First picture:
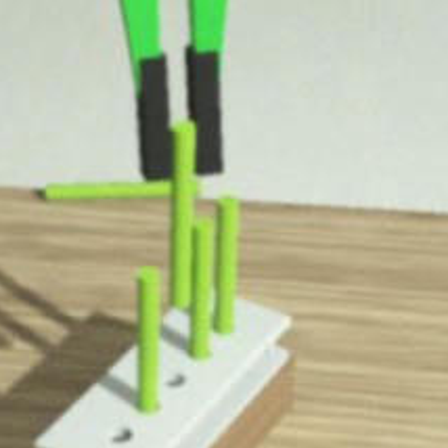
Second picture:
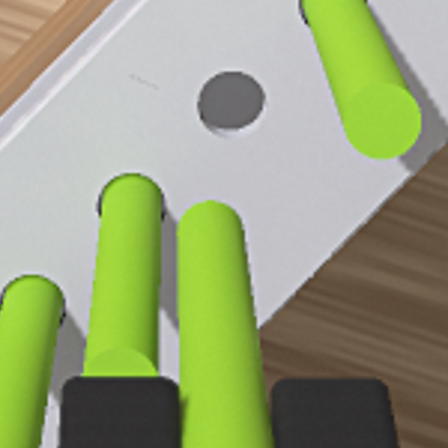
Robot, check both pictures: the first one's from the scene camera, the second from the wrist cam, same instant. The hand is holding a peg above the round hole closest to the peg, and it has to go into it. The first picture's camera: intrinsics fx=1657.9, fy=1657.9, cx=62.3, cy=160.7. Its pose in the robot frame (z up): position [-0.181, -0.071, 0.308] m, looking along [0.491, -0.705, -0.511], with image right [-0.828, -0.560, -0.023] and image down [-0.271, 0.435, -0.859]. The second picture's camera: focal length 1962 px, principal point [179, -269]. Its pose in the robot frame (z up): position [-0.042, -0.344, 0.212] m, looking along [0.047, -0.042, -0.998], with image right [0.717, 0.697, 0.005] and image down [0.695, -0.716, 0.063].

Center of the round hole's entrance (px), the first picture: [173, 379]
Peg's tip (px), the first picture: [179, 302]
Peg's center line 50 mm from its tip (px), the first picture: [183, 140]
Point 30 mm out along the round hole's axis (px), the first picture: [175, 286]
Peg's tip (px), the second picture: [210, 233]
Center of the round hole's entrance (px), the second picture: [232, 105]
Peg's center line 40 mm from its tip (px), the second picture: [225, 420]
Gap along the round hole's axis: 21 mm
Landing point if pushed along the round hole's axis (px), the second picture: [205, 161]
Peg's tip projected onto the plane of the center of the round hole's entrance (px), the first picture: [178, 366]
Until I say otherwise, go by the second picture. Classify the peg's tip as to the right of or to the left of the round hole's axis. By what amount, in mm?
Left, 3 mm
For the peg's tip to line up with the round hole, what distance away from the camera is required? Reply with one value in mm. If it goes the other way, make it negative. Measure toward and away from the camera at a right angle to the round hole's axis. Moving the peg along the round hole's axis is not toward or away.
-5
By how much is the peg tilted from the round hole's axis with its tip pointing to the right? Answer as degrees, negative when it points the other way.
0
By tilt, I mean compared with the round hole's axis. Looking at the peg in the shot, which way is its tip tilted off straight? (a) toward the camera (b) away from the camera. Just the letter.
b
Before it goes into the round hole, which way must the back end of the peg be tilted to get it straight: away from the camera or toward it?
The back end must be tilted 2° away from the camera.
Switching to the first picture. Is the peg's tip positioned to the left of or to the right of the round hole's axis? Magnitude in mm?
Right, 1 mm
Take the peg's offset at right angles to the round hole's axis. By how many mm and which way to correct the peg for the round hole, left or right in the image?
1 mm left
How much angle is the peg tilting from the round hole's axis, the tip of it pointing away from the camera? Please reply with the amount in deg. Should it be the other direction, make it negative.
2
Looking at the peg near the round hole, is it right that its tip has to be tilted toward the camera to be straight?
Yes
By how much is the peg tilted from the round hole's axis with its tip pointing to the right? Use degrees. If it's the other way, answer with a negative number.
0
